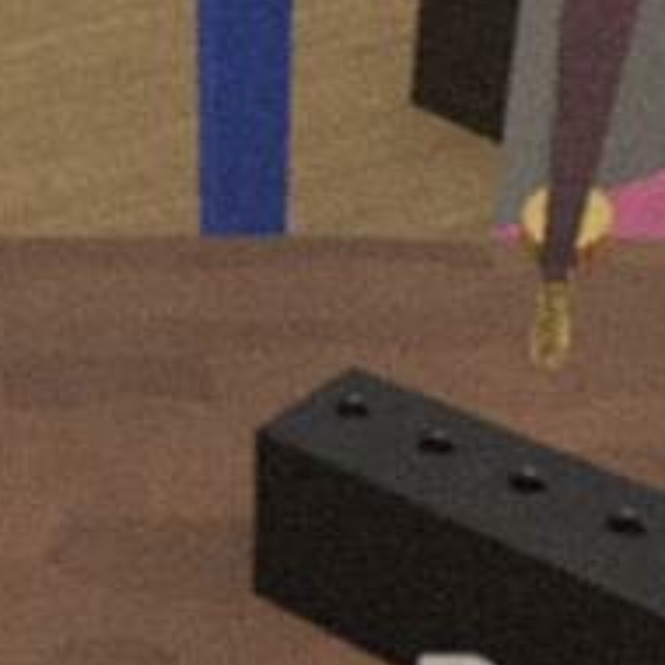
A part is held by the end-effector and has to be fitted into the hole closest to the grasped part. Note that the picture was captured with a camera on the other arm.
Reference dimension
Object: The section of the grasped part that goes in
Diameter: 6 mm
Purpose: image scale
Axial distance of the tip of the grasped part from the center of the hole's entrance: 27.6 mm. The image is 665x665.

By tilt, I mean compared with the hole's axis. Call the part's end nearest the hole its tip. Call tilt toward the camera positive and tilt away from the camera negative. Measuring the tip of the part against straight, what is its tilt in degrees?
-23°
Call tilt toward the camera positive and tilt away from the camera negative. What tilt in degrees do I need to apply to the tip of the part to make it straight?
+23°
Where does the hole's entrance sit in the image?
(528, 481)
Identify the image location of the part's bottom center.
(547, 355)
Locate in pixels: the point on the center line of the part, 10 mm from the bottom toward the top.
(552, 319)
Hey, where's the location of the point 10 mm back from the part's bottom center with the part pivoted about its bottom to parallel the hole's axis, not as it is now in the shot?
(556, 306)
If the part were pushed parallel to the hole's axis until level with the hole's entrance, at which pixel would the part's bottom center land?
(526, 479)
